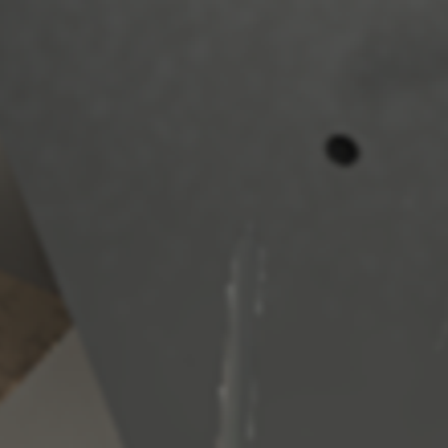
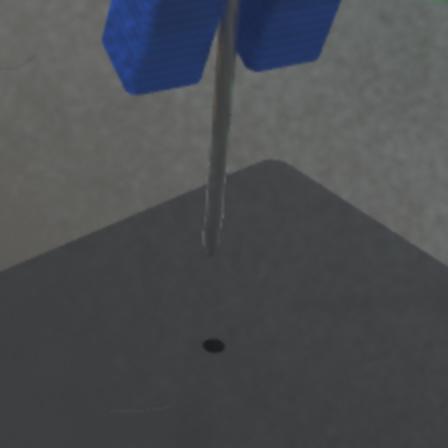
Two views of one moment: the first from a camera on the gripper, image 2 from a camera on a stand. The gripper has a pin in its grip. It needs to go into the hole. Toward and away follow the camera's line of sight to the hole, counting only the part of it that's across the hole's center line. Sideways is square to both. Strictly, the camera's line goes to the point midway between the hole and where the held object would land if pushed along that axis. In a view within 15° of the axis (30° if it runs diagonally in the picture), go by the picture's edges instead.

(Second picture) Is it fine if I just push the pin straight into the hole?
No. Swing the pin's tail end 19° away from the camera, pivoting on its tip. Shift the pin 2 mm right and 3 mm towards the camera. Then push it straight in.
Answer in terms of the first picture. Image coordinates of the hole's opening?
x=342, y=150
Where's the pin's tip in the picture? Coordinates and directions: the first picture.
x=250, y=224
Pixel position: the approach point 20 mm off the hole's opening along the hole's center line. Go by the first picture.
x=261, y=277
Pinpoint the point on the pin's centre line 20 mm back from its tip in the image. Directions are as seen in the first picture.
x=237, y=410
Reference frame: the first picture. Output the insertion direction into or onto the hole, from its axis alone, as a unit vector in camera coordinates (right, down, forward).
[0.23, -0.50, 0.84]
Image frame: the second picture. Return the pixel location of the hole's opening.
x=213, y=345
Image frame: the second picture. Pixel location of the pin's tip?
x=210, y=256
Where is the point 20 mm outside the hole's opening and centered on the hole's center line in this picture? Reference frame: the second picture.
x=228, y=225
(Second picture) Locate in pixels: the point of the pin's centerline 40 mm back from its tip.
x=226, y=56
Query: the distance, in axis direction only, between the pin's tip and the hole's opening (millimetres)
13 mm
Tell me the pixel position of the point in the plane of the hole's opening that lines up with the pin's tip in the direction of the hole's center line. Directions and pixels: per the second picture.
x=201, y=331
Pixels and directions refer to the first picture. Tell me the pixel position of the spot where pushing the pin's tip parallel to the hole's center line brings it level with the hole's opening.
x=302, y=147
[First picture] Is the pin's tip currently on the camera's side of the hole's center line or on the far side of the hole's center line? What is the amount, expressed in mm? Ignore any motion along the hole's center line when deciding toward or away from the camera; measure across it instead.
Far side, 2 mm
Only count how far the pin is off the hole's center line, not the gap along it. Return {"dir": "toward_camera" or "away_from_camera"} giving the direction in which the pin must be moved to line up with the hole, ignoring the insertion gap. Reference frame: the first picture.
{"dir": "toward_camera"}
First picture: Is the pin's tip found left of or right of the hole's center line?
Left
